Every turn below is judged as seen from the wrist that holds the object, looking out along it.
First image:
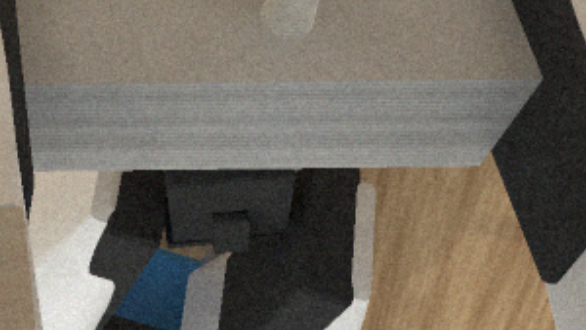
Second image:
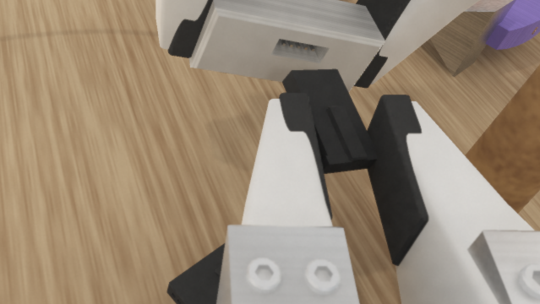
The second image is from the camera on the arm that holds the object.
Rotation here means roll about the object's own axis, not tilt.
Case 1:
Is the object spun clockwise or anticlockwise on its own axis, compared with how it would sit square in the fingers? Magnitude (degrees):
19° clockwise
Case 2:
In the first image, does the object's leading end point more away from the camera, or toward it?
Toward
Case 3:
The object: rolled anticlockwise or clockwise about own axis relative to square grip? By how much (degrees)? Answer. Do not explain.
19° clockwise
